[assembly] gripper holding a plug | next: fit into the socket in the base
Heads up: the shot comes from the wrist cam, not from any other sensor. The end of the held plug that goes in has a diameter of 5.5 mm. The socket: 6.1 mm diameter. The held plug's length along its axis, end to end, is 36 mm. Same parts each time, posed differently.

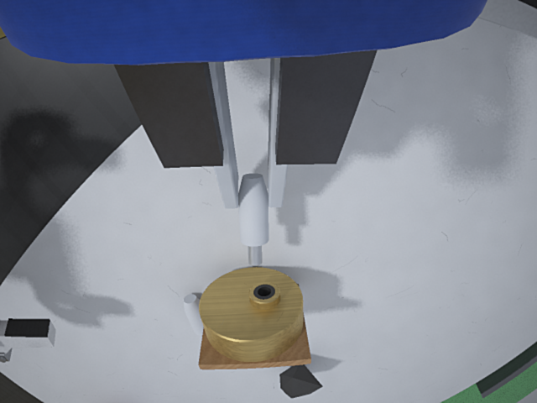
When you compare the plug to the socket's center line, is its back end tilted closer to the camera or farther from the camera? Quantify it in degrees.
7° farther
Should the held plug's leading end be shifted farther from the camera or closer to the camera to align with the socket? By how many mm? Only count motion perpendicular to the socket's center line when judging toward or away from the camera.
0.2 mm closer
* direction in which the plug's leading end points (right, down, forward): [0.01, 0.94, 0.34]
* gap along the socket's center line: 16.0 mm

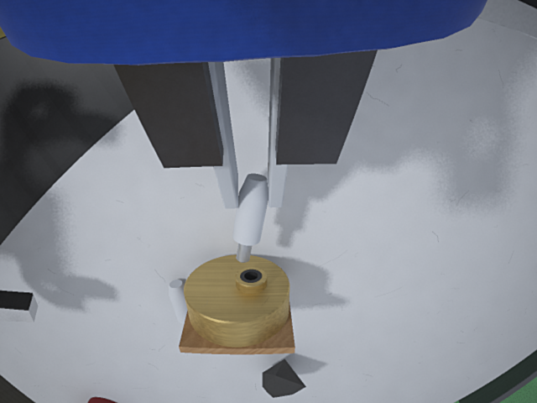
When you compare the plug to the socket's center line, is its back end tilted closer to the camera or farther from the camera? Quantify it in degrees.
1° closer
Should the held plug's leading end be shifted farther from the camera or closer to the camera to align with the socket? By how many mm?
0.7 mm farther
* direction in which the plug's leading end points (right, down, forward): [-0.17, 0.90, 0.41]
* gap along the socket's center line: 9.2 mm

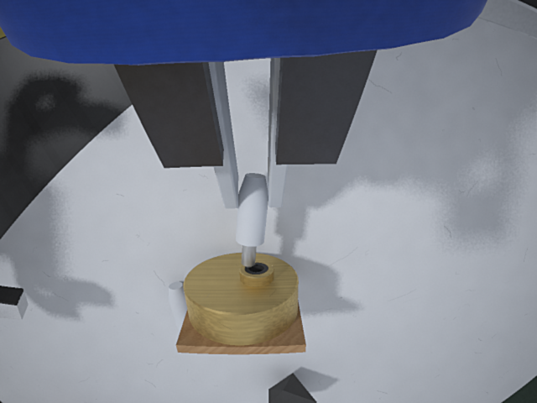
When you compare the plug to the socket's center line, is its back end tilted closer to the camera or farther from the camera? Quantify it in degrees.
1° closer
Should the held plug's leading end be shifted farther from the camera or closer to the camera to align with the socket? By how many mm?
1.3 mm closer
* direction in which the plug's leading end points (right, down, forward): [-0.09, 0.95, 0.30]
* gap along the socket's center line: 1.1 mm

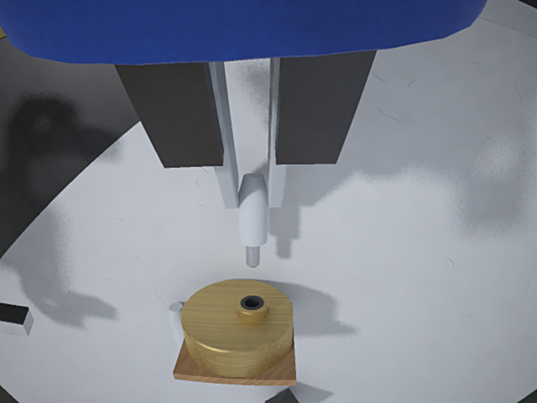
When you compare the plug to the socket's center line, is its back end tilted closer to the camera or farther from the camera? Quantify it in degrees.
2° farther
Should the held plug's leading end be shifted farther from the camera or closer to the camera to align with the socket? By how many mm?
7.1 mm closer
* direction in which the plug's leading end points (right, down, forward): [-0.02, 0.95, 0.30]
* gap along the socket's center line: 13.6 mm

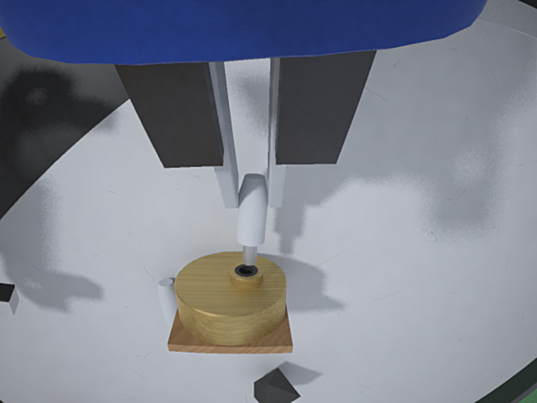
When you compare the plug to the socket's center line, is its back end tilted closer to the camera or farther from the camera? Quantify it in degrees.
0°
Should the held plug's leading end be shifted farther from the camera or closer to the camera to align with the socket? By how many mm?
0.5 mm closer
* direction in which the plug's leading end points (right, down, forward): [-0.07, 0.94, 0.34]
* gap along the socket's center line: 2.9 mm

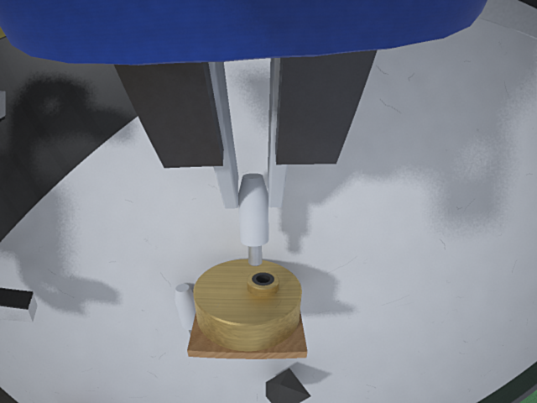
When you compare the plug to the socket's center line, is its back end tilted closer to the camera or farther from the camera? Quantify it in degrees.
1° farther
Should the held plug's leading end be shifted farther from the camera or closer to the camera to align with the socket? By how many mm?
1.5 mm farther
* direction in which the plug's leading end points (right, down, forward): [0.01, 0.94, 0.34]
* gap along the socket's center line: 8.6 mm

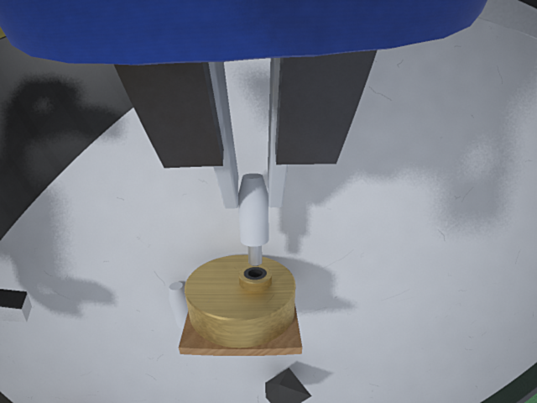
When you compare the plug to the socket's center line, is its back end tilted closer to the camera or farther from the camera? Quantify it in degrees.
0°
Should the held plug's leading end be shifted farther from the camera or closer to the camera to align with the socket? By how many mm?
0.1 mm farther
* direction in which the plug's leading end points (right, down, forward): [0.01, 0.94, 0.34]
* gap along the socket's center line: 4.7 mm

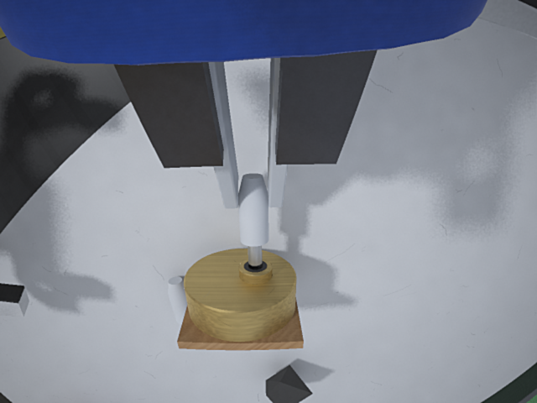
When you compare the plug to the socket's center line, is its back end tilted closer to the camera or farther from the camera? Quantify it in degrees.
0°
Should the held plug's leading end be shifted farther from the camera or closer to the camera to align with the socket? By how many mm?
0.0 mm
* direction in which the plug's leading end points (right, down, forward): [0.01, 0.94, 0.34]
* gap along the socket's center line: 1.0 mm
